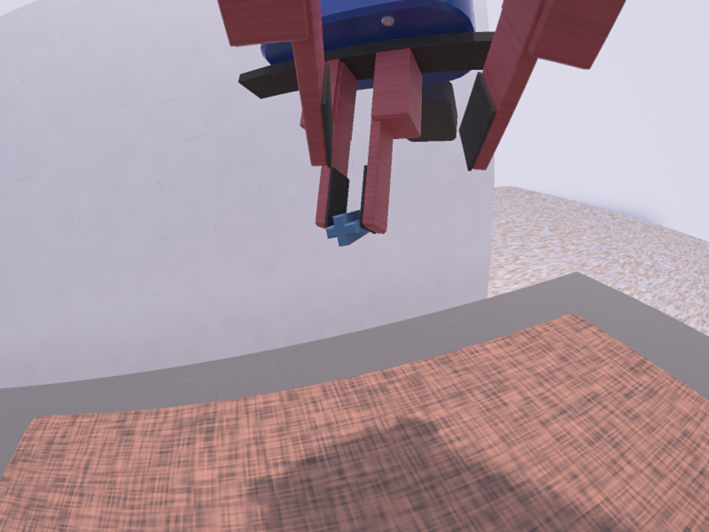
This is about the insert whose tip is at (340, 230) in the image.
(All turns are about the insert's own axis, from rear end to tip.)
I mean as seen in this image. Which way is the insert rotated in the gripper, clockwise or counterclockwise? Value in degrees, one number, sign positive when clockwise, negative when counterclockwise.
-10
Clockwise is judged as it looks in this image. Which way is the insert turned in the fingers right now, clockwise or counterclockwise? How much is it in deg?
10 degrees counterclockwise
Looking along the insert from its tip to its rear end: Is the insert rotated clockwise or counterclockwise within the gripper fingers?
counterclockwise
